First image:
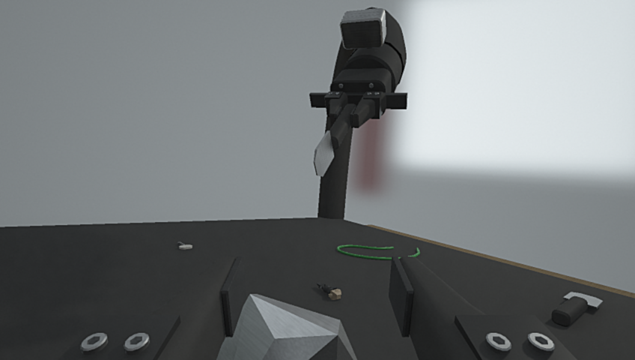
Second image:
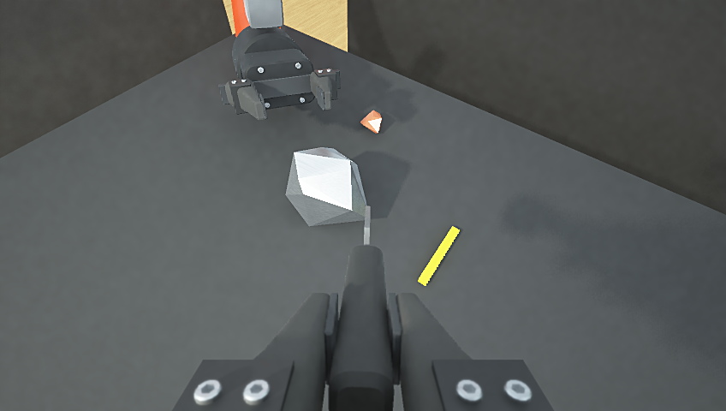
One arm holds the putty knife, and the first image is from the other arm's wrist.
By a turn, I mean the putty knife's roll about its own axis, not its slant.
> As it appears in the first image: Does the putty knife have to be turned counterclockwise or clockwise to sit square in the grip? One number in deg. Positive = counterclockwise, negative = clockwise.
-2
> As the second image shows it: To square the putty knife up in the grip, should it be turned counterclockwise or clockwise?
Counterclockwise
